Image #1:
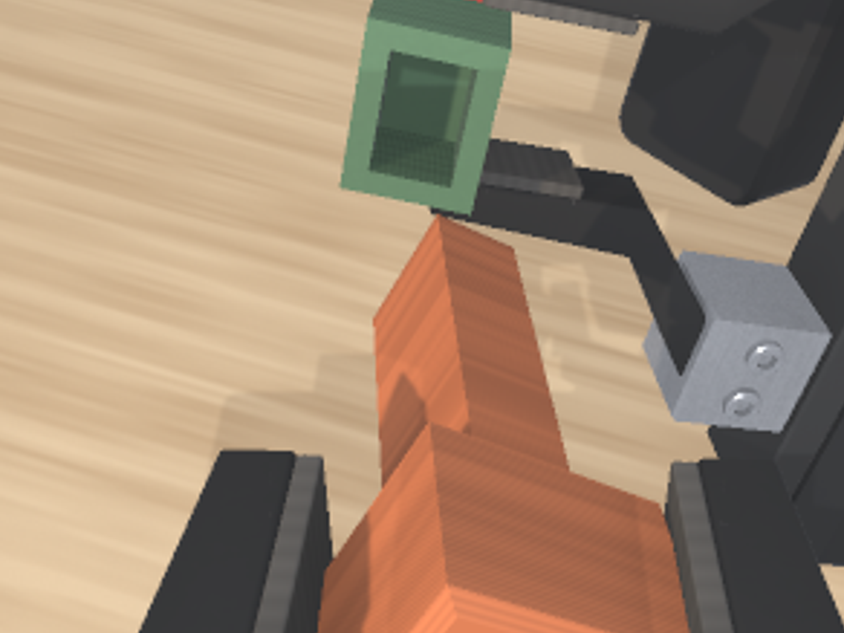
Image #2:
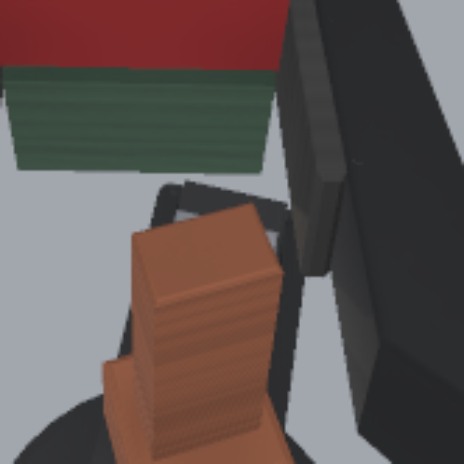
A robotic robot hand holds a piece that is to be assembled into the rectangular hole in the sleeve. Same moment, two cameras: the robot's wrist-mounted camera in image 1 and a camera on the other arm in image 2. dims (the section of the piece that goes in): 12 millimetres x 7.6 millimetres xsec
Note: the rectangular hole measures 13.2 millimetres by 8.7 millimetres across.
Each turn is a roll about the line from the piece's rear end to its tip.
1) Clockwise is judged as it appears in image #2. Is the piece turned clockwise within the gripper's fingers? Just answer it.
No

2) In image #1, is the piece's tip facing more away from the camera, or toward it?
Away

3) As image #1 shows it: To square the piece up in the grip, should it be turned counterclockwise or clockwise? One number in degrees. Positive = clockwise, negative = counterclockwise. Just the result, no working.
-30

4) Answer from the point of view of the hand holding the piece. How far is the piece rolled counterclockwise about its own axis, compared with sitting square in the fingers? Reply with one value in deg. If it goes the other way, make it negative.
-30
